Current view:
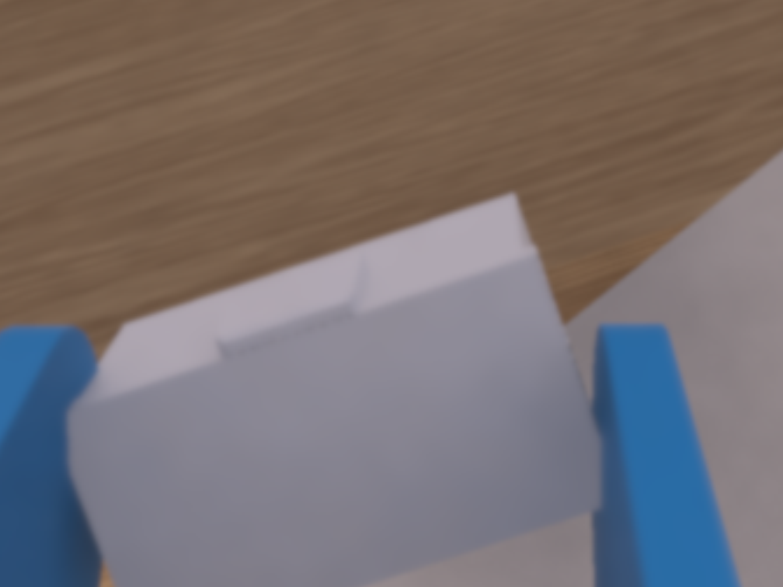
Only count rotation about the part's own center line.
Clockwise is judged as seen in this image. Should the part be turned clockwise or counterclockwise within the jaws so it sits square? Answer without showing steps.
Clockwise
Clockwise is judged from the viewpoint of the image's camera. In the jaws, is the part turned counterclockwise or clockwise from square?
Counterclockwise
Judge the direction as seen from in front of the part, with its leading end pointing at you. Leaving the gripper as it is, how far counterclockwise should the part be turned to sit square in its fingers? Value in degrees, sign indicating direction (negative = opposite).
+18.6
